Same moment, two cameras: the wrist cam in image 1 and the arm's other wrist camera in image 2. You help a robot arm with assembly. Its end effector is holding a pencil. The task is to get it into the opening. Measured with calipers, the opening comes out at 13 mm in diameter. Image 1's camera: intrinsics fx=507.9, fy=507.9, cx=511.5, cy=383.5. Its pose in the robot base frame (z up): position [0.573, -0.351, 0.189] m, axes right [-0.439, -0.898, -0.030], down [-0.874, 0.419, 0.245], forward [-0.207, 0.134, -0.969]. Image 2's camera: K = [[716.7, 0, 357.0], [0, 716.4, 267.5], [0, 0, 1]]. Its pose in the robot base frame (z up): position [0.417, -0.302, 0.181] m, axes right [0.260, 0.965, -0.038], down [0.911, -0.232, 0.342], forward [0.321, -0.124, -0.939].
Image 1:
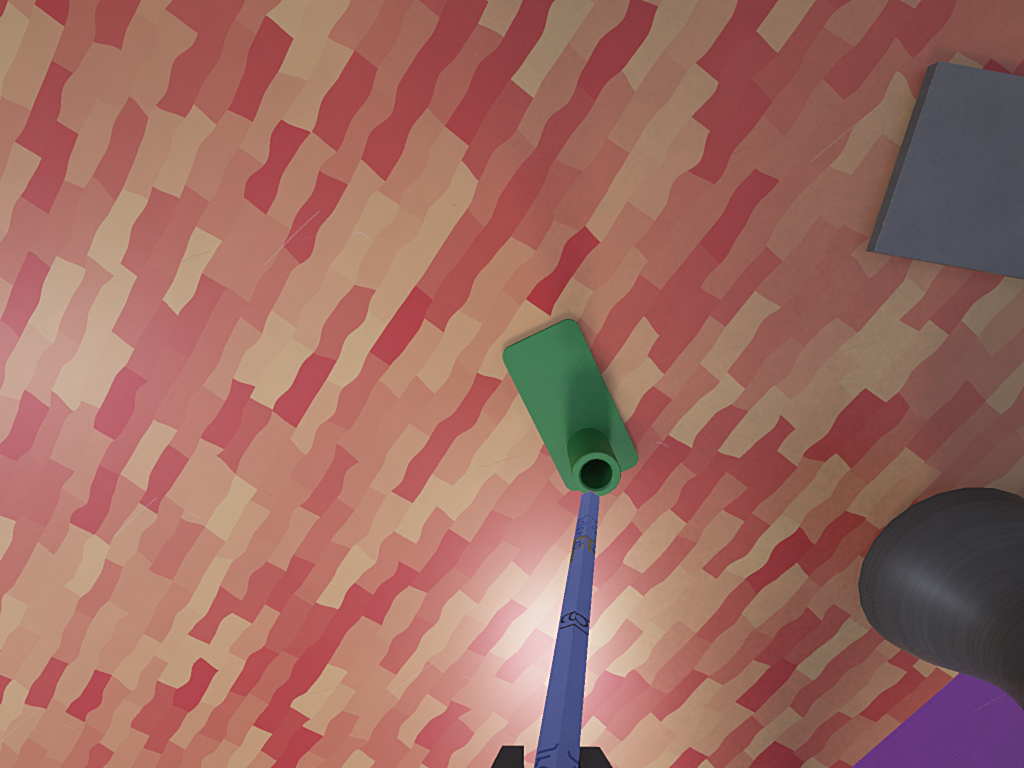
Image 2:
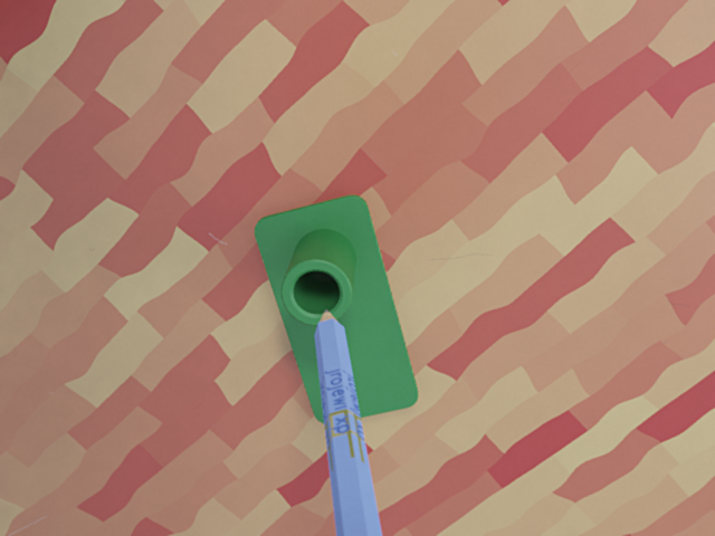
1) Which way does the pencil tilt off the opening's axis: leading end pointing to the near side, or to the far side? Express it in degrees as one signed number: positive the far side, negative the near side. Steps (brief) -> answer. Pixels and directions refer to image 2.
Leading end at (326, 311)
50 mm back along its center line: (344, 437)
If it were straight, that would be at (305, 414)
The difference has a component of 17.5 px to the far side
At about 4.43 px/mm, that's 17.5 / 4.43 = 4.0 mm
Its rear end leans asin(4.0 / 50) = 5° that way, so its leading end points to the near side
=> -5
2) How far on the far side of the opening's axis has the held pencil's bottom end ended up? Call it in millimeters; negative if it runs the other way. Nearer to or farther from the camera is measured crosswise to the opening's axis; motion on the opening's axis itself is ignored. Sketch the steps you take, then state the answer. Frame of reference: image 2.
Image 2: leading end at (326, 311), opening at (316, 293)
Image 1: leading end at (591, 490), opening at (596, 474)
Let g be the gap along the axis, d the offset away from image 2's camera, and s the offset to the right in image 2
s ≈ 3.6 mm
In image 2 it looks 3.7 mm out along the axis: 0.39 g + 0.92 d - 0.02 s = 3.7
In image 1 it looks 5.1 mm out along the axis: 0.43 g - 0.85 d - 0.31 s = 5.1
Solving: g = 12.3 mm, d = -1.1 mm
=> -1.1
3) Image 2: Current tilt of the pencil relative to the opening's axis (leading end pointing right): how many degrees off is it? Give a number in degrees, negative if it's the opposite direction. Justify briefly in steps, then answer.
Leading end at (326, 311)
50 mm back along its center line: (344, 437)
If it were straight, that would be at (305, 414)
The difference has a component of 43.6 px right
At about 5.14 px/mm, that's 43.6 / 5.14 = 8.5 mm
Its rear end leans asin(8.5 / 50) = 10° that way, so its leading end points left
=> -10
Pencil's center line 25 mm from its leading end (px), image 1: (587, 517)
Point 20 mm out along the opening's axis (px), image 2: (308, 324)
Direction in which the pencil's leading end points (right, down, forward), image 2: [-0.11, -0.44, 0.89]
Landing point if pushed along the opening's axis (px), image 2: (329, 293)
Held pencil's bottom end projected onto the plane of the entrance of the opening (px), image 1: (587, 477)
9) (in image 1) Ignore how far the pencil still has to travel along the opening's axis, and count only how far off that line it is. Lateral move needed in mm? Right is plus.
3.7 mm
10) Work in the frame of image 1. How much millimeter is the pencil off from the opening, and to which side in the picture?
3.7 mm to the left
